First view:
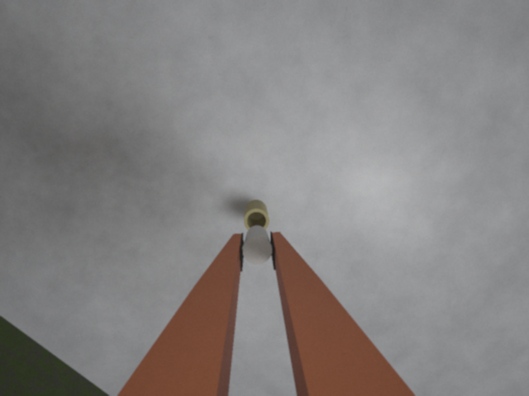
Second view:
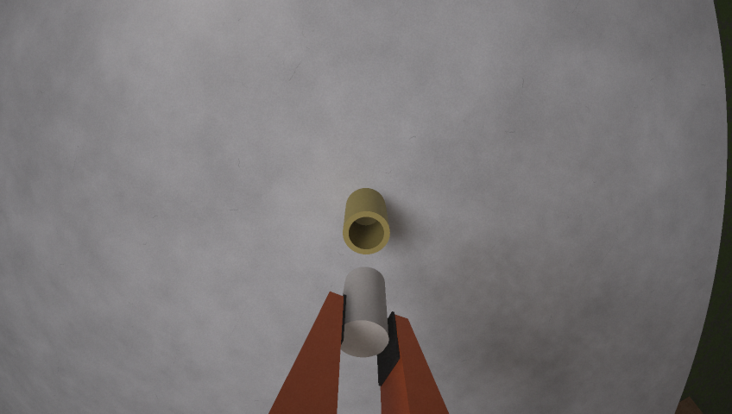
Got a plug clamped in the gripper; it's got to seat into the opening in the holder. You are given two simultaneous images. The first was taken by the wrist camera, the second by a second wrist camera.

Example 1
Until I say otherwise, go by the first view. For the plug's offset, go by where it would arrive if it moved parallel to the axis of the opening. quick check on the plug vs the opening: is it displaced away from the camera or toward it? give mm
toward the camera, 2.3 mm
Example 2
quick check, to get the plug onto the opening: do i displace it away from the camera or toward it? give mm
away from the camera, 2.3 mm
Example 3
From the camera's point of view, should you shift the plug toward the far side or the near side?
The far side
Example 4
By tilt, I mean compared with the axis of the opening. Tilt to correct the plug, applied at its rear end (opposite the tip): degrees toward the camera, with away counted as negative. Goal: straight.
-6°
